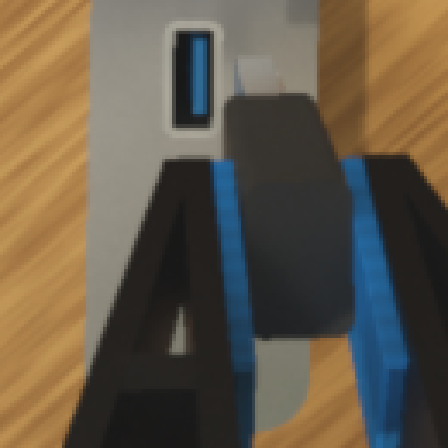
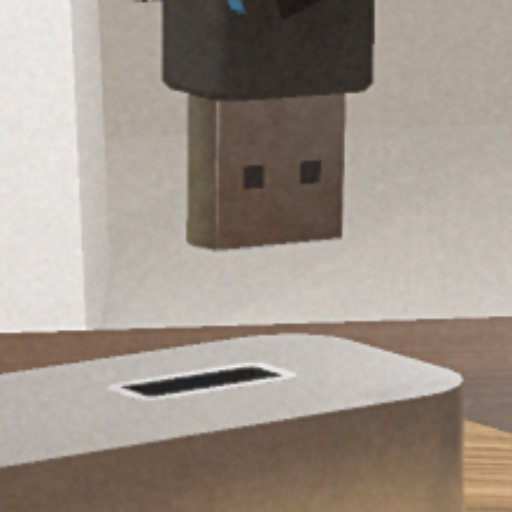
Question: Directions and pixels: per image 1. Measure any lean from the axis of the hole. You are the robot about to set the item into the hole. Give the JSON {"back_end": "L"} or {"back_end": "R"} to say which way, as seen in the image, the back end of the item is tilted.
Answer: {"back_end": "R"}
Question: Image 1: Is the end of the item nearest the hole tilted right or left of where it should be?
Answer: left
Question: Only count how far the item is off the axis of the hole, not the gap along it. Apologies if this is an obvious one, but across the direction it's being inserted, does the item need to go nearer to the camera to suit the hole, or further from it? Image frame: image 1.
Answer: further
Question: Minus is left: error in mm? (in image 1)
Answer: 7 mm
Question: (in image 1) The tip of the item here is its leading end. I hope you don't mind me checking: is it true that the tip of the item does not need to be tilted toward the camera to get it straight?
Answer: No
